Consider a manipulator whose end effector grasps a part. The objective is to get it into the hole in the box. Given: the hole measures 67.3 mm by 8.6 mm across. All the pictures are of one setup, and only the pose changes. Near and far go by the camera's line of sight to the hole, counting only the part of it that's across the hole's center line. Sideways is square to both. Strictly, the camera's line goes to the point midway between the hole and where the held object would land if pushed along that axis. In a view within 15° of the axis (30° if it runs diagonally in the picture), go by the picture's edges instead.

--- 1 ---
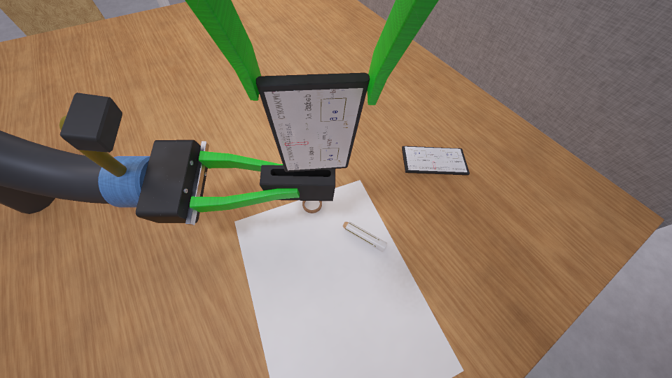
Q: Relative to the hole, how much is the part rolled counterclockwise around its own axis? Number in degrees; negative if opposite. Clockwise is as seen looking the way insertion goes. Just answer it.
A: 6
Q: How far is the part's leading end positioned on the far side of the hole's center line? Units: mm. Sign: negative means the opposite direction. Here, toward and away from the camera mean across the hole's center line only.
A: -4
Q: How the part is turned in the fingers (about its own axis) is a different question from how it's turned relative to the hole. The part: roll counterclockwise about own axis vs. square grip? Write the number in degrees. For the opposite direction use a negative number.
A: 6
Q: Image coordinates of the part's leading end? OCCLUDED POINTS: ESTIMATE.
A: (316, 167)

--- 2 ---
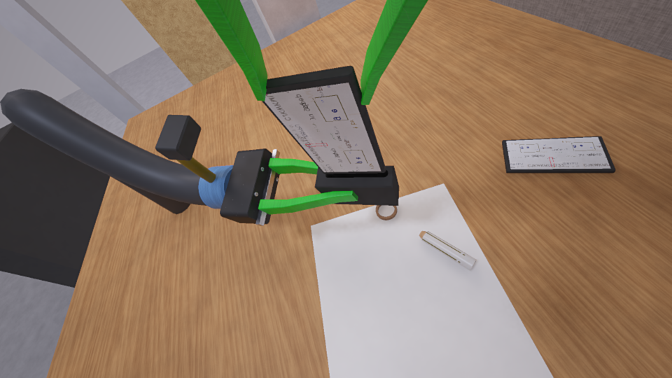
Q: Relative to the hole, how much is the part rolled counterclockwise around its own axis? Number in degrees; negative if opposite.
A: 0
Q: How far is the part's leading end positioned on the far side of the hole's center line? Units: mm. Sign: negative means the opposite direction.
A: 0
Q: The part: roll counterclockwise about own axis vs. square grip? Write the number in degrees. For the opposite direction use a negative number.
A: -8
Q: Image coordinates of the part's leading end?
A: (353, 170)

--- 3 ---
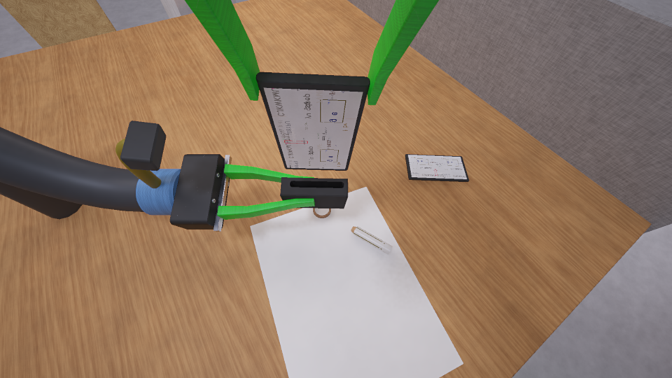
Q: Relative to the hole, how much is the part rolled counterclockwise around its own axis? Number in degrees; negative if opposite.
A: 0
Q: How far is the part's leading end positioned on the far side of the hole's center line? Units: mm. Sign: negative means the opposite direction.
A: 0
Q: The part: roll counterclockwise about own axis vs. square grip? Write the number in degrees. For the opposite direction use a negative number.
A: 0
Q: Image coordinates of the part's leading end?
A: (316, 167)

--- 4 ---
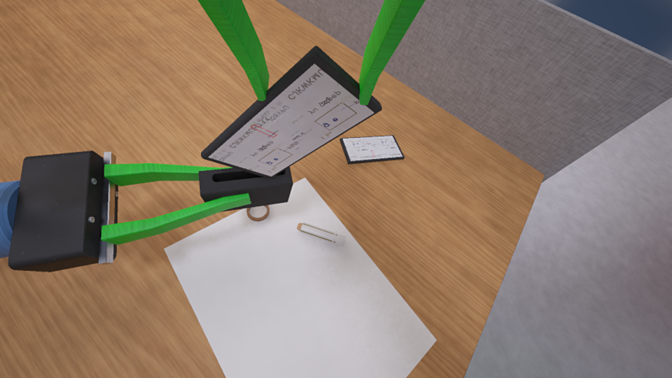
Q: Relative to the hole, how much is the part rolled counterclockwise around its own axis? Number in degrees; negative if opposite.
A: -7
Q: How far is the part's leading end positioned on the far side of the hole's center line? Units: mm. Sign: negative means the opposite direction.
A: -1
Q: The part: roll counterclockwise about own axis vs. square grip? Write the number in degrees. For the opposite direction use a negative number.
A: 11
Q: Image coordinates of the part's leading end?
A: (239, 166)

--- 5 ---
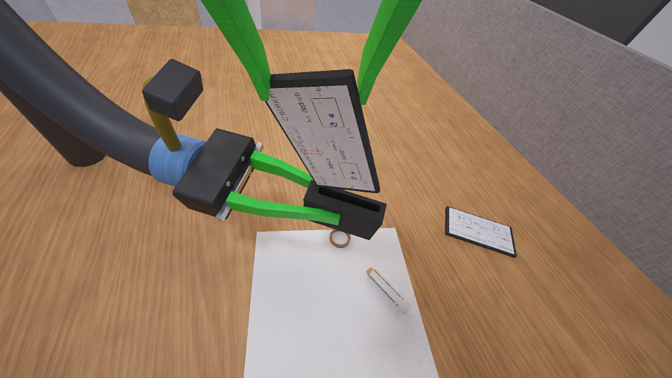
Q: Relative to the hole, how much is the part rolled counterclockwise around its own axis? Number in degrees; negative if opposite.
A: 1
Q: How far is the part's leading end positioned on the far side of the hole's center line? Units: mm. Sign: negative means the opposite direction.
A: 5
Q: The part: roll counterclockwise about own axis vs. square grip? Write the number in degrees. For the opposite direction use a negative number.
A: -17
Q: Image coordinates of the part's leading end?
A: (347, 187)

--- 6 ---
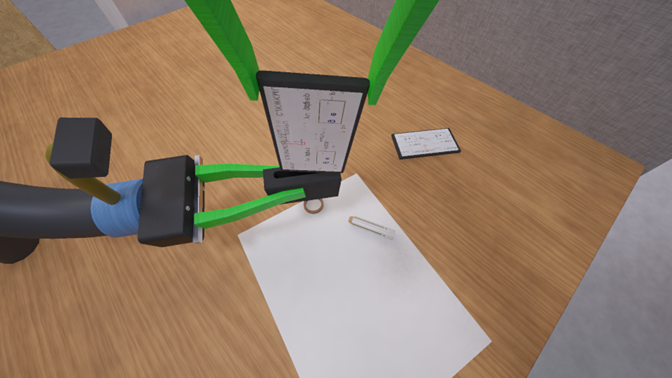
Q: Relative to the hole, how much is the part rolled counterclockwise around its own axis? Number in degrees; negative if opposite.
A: -9
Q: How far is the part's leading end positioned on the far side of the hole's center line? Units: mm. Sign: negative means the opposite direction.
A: -4
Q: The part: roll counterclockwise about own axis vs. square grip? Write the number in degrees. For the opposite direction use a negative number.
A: 0
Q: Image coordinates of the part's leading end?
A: (312, 169)

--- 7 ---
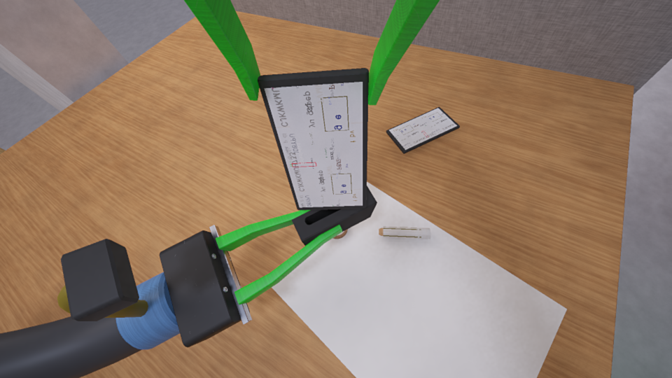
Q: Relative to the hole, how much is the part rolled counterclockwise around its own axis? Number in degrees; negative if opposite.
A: -28
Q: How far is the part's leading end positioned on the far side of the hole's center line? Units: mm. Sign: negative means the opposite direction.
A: -2
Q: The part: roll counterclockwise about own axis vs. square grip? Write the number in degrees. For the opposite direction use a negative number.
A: -2
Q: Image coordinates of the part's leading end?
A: (331, 206)

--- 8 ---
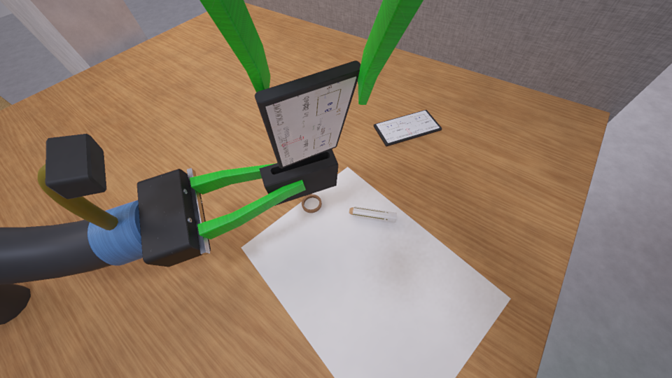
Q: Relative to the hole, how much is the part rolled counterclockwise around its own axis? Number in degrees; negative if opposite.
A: 5
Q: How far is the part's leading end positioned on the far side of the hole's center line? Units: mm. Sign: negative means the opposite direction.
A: 1
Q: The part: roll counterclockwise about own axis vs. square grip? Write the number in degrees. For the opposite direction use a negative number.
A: 25
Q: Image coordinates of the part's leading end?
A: (308, 154)
